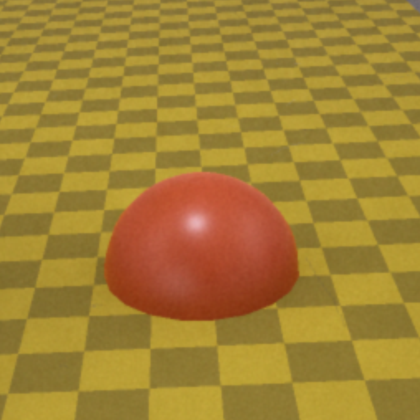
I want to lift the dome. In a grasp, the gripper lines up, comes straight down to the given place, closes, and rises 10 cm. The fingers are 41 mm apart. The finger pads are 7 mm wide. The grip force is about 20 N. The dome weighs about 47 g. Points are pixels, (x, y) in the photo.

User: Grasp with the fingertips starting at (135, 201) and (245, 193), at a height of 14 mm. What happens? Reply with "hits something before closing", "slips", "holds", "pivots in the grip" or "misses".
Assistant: slips
